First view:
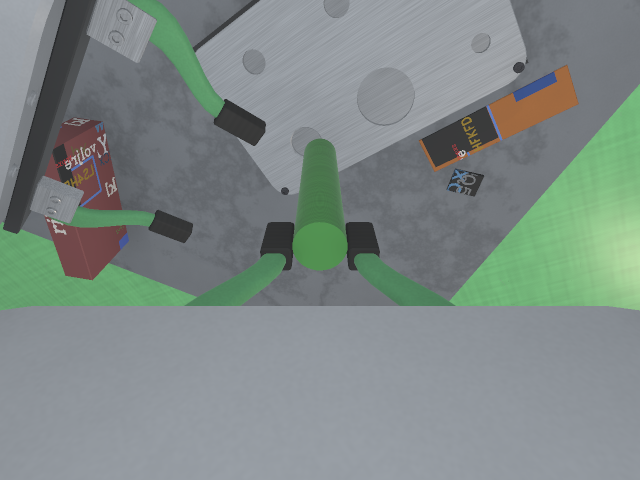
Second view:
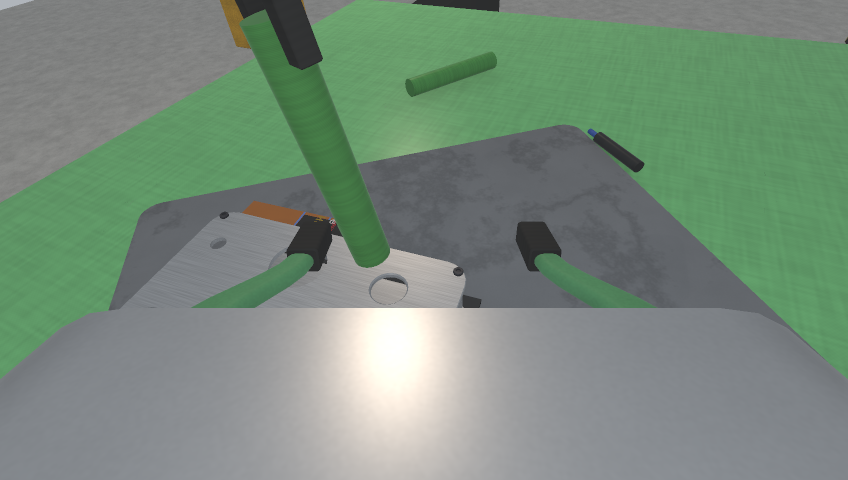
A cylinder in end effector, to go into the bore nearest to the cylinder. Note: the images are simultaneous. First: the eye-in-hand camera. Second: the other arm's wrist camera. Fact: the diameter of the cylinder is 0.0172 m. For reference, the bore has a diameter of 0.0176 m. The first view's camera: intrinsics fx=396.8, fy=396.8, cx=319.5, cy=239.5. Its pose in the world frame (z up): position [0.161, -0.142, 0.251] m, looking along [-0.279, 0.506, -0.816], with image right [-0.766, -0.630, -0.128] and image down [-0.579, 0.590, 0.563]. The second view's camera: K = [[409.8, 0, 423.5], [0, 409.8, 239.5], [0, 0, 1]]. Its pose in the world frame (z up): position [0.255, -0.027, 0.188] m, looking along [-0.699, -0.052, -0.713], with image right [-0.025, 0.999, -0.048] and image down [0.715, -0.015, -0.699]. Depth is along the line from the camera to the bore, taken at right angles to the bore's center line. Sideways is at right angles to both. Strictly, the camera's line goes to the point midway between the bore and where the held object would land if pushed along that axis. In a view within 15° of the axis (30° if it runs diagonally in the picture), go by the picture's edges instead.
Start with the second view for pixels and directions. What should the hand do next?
Swing the cylinder's back end 9° right and 4° towards the camera, pivoting on its tip. Move the cylinder 0.44 cm right and 0.89 cm towards the camera. Then slide it straight in.
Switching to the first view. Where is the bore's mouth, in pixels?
[306, 143]
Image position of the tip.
[320, 154]
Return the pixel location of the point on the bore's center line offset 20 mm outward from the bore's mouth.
[300, 156]
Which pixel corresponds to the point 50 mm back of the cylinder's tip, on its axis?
[320, 187]
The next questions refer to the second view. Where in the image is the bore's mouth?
[388, 288]
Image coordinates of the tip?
[372, 253]
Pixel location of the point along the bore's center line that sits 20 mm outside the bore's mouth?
[383, 260]
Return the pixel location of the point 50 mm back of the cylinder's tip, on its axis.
[332, 163]
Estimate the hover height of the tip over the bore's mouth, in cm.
1.61 cm
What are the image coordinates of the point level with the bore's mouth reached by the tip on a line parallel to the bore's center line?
[376, 276]
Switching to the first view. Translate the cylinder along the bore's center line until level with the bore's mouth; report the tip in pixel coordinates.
[323, 143]
